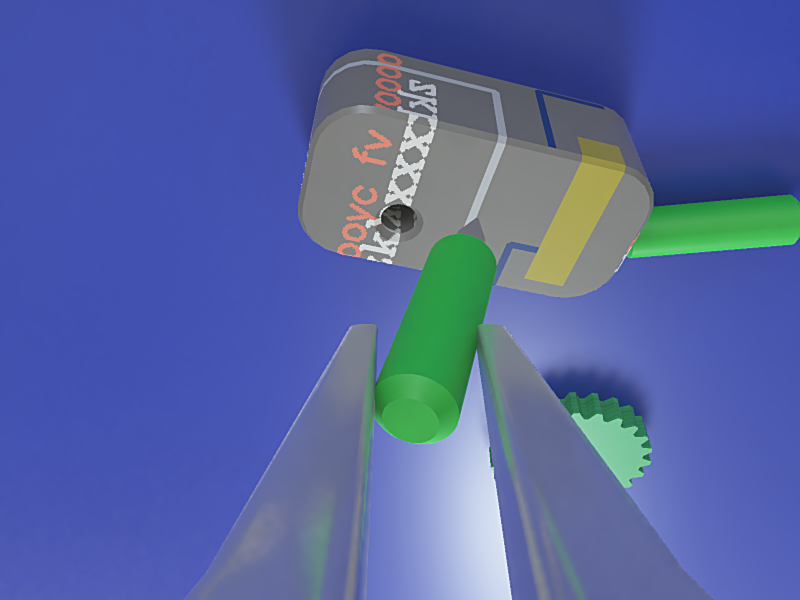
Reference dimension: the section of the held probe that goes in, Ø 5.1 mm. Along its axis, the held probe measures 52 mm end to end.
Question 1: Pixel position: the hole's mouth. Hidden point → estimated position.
[398, 222]
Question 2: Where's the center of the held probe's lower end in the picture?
[476, 219]
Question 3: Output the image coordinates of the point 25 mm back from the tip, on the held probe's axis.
[451, 296]
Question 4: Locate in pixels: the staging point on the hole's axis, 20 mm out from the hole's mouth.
[397, 293]
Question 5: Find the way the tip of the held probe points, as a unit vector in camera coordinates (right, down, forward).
[0.23, -0.54, 0.81]
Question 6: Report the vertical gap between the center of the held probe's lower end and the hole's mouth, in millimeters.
11.0
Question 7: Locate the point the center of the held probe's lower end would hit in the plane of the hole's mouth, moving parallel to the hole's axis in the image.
[473, 183]
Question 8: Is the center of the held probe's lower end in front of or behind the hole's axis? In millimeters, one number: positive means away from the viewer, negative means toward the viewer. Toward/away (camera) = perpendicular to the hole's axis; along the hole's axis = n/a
-8.3
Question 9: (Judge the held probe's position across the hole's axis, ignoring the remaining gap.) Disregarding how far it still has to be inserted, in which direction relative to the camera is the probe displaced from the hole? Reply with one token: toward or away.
toward
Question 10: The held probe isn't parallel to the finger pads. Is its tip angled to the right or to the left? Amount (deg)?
13° right
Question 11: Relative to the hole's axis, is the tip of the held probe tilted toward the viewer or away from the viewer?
Away
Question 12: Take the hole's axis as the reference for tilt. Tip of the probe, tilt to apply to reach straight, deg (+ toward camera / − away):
10°
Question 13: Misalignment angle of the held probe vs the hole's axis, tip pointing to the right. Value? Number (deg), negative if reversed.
12
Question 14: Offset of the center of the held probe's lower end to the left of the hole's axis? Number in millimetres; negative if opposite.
-14.2
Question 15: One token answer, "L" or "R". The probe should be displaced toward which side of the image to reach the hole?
L
